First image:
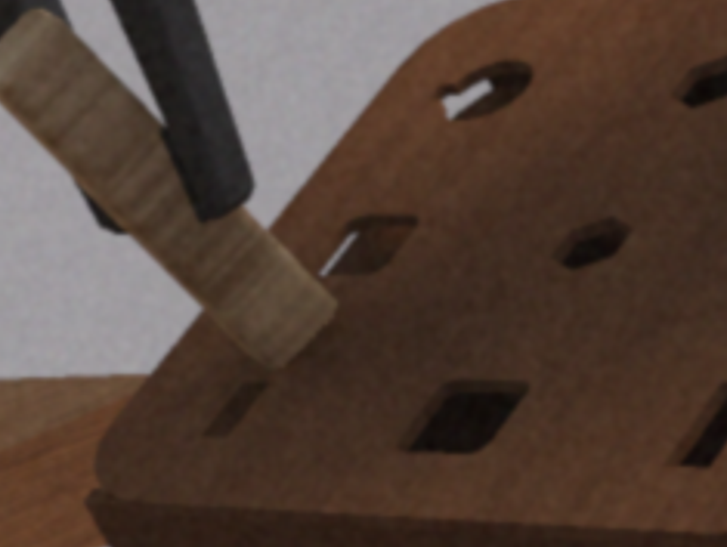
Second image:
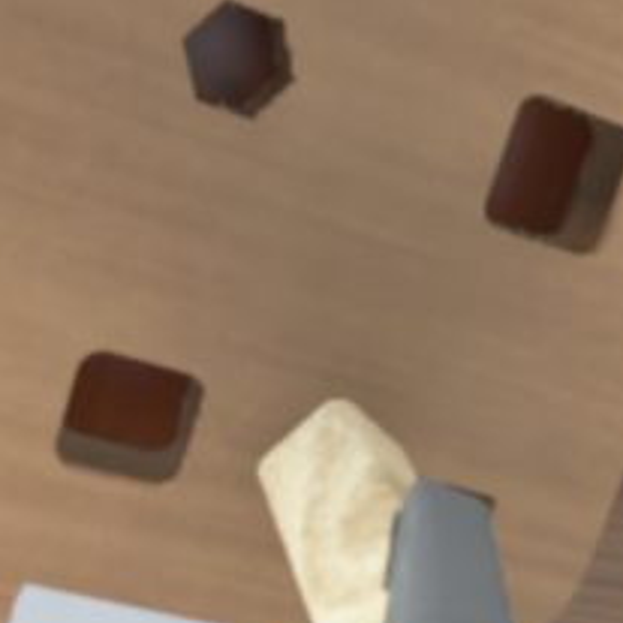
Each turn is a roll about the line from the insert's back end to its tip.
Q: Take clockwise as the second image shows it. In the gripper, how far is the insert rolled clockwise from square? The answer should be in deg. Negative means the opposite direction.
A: 25
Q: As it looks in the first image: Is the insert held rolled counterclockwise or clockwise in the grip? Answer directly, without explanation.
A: Clockwise
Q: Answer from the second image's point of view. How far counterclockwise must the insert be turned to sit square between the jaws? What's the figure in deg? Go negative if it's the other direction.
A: 25
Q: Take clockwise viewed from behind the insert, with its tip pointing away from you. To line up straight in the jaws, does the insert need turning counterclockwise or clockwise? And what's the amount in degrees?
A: 25 degrees counterclockwise
